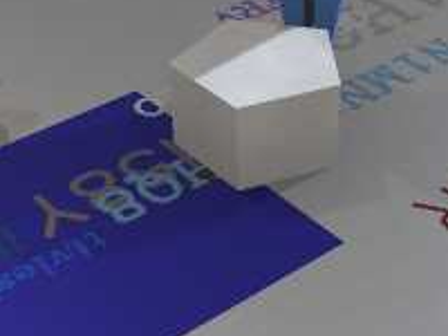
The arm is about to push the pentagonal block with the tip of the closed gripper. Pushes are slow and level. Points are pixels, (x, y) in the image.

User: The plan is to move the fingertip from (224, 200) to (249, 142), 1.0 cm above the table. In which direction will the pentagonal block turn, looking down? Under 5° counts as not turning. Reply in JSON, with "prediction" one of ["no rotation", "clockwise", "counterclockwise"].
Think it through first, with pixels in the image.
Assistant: In the image, it goes mostly up.
The center of mass is at (260, 99). Projected to the push's height, it's at (261, 117).
The push's line passes through the center of mass.
Pushing up, through the center of mass, slides it with almost no turn.
Answer: {"prediction": "no rotation"}
